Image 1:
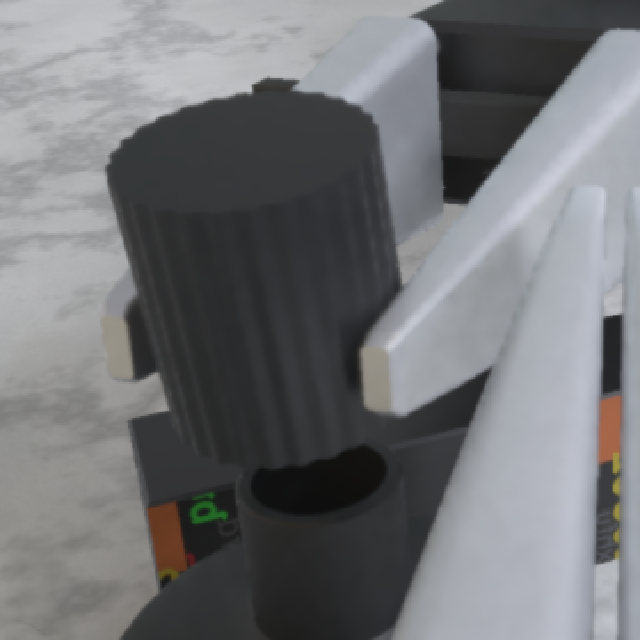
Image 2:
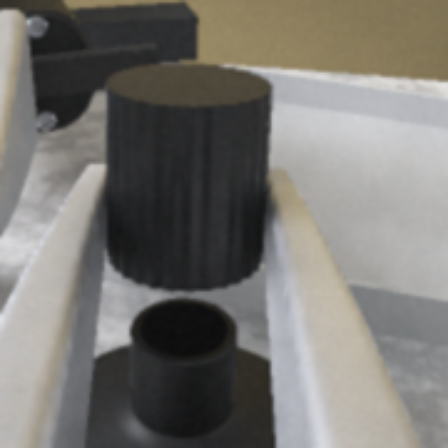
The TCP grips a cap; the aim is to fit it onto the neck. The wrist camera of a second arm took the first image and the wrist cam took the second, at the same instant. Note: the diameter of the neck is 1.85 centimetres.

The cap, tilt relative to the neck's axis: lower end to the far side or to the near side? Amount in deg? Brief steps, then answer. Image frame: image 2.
If it were straight, the cap would be seen about 56° from end-on
It's seen about 64° from end-on
Its tail end leans 64 - 56 = 8° to the far side, so its lower end points to the near side
So: 8 deg to the near side

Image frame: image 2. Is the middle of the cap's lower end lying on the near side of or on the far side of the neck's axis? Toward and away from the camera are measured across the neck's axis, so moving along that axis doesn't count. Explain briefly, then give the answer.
Image 2: lower end at (185, 255), neck at (184, 328)
Image 1: lower end at (295, 389), neck at (319, 475)
Let g be the gap along the axis, d the offset away from image 2's camera, and s the offset to the right in image 2
s ≈ -0.1 mm
In image 2 it looks 12.1 mm out along the axis: 0.78 g + 0.62 d = 12.1
In image 1 it looks 9.4 mm out along the axis: 0.84 g - 0.47 d + 0.27 s = 9.4
Solving: g = 13.0 mm, d = 3.2 mm
So: far side
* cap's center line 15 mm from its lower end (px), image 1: (270, 272)
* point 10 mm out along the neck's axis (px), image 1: (310, 399)
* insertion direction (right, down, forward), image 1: [0.01, 0.91, 0.41]
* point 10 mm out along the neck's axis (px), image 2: (185, 280)
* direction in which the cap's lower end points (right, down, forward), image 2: [-0.03, 0.92, 0.38]
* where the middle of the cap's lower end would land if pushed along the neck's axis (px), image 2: (183, 317)
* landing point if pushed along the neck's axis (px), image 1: (307, 491)
